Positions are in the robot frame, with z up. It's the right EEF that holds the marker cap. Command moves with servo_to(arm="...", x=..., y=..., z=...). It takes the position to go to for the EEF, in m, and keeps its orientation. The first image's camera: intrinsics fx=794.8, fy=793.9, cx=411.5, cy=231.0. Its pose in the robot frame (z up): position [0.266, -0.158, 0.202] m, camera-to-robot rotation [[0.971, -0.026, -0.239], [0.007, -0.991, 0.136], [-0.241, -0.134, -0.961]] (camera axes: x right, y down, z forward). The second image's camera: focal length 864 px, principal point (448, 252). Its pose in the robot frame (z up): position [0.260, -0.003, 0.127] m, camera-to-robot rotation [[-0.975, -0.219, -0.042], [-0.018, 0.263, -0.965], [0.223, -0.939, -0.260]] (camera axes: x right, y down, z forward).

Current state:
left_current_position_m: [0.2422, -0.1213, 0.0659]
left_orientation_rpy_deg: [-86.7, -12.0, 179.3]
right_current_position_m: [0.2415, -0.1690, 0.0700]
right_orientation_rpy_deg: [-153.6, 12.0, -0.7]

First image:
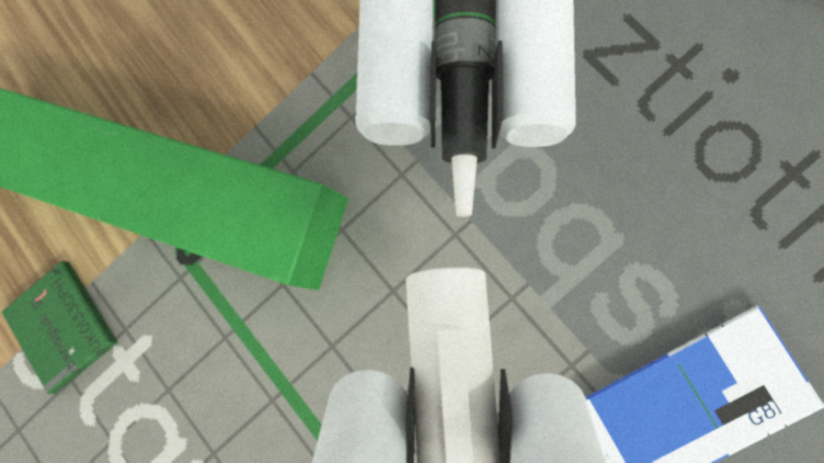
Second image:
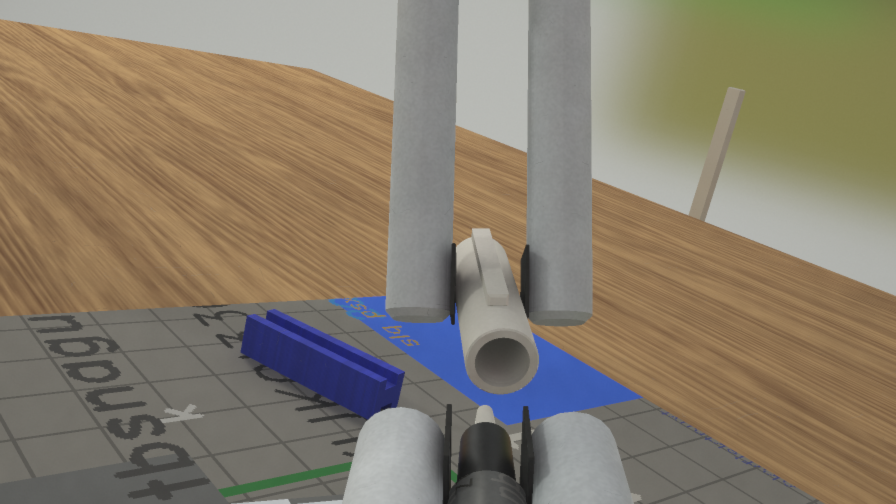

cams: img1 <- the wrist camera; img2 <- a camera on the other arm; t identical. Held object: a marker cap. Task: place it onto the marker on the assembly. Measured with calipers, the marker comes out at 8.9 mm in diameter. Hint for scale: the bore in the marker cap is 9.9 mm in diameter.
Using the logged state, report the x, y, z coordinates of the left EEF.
[0.2422, -0.1213, 0.0659]
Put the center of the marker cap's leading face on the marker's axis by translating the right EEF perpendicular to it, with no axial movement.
servo_to(arm="right", x=0.2438, y=-0.1692, z=0.0656)
